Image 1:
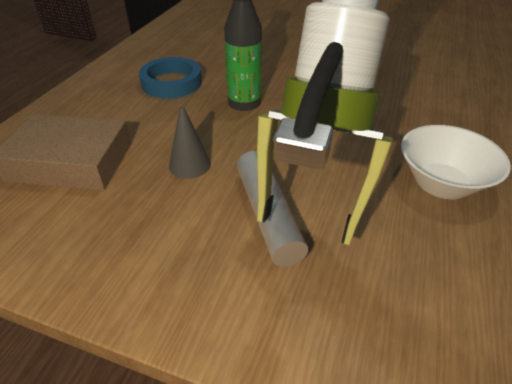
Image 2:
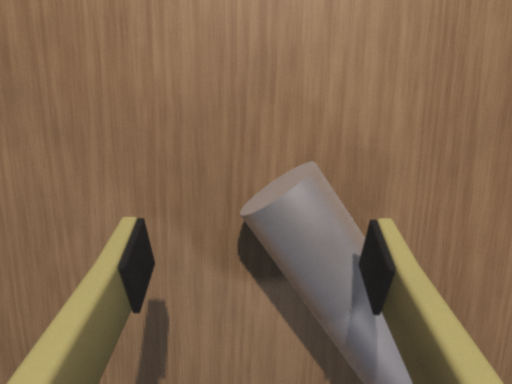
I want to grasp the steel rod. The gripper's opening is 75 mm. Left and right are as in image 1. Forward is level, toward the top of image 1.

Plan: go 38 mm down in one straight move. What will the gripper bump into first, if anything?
The steel rod
